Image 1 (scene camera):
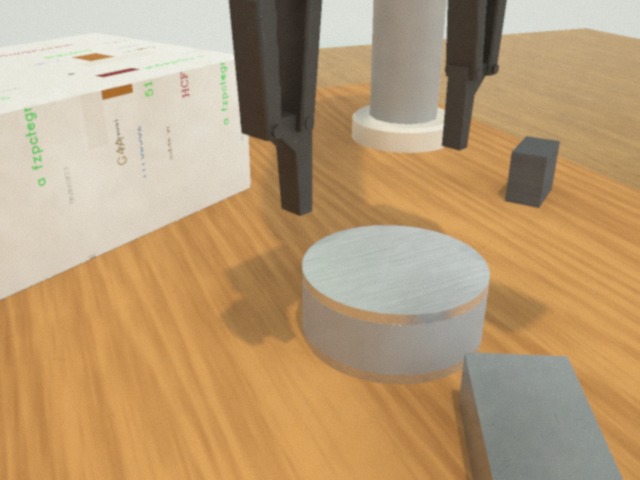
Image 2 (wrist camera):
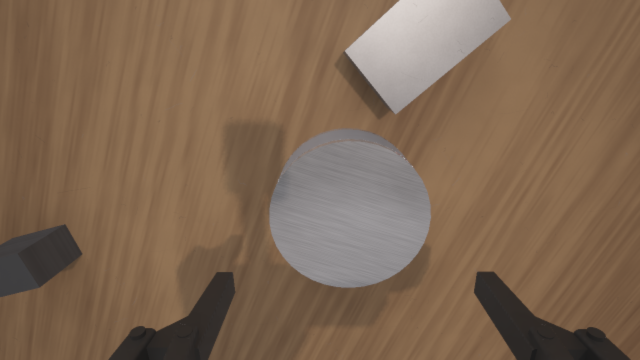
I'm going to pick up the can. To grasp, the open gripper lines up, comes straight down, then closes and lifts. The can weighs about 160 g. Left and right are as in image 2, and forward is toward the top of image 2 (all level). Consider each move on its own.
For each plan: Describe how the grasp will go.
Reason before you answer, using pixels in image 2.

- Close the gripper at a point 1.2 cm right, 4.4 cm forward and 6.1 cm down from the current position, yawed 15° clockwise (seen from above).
Open fingertips: [279, 123] and [457, 167]
Their height above the table: 1.5 cm
Way in: clear.
The fingers overlap it by 2.0 cm from their tips.
They meet a corner or a slope.
That's too steep for friction to hold.
Answer: It slips out as the fingers close.

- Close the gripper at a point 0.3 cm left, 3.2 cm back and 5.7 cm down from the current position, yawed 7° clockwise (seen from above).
Open fingertips: [257, 260] and [420, 277]
Their height above the table: 1.9 cm
Way in: clear.
The fingers overlap it by 1.6 cm from their tips.
They only catch its edge, so the first finger pushes it aside.
Answer: A finger catches its edge, and pushes it aside.

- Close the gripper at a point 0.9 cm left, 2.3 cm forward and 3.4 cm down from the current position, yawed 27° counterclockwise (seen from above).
Open fingertips: [245, 241] and [427, 155]
Their height above the table: 4.2 cm
Way in: clear.
Between the pads: nothing. They close 0.7 cm short of it.
Answer: The fingers miss it, and close on air.
